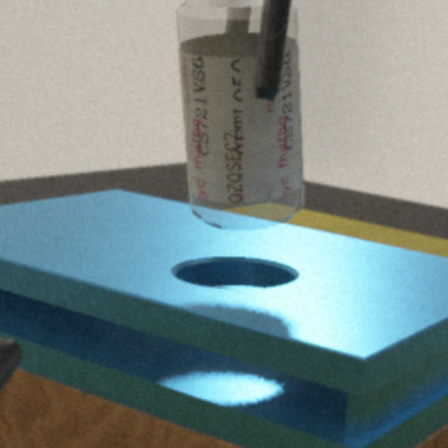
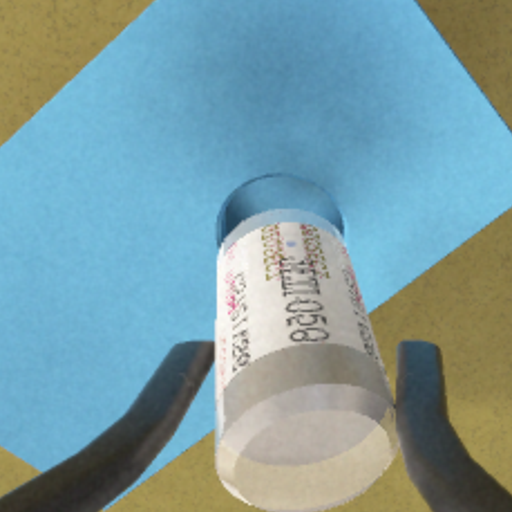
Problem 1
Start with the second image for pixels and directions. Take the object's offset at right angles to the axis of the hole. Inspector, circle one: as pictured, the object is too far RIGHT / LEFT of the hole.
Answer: Right
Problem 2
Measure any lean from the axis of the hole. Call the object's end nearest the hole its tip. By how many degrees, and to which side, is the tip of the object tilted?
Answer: 10.4° to the left
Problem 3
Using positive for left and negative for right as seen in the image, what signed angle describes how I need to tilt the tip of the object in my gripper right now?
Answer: -10.4°
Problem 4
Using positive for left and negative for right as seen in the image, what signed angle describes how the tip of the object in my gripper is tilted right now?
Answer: 10.4°
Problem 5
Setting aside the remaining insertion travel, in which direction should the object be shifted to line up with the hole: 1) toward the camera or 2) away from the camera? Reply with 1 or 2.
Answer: 2
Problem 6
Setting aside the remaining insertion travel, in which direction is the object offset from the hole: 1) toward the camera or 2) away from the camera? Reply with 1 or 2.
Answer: 1
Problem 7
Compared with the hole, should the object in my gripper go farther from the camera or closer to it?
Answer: It should go farther from the camera.
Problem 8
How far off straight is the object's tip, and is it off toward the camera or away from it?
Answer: 5.8°, toward the camera
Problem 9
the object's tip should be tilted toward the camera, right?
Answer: no
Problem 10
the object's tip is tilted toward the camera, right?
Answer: yes
